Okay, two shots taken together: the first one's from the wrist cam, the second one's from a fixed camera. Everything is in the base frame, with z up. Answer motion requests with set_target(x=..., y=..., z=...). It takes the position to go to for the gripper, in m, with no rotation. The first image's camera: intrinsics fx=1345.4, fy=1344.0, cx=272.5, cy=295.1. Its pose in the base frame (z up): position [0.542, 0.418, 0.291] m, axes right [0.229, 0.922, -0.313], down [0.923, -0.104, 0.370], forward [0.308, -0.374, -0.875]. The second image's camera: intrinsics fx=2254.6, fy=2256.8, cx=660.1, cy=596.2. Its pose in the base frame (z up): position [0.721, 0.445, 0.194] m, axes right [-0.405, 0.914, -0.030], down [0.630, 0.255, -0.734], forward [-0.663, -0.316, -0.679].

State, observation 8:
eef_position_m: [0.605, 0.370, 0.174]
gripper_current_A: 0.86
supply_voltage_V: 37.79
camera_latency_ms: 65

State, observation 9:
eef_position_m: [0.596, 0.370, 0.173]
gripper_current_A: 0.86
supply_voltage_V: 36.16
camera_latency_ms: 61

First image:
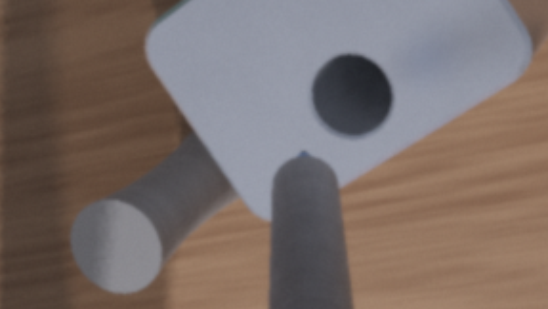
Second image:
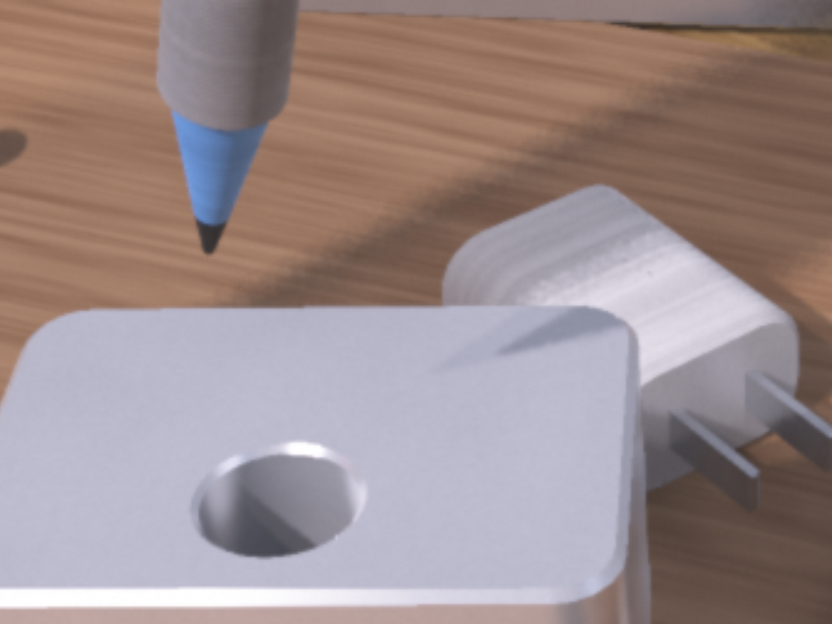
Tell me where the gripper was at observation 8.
[0.605, 0.370, 0.174]

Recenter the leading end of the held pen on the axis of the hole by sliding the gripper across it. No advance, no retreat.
set_target(x=0.594, y=0.371, z=0.173)
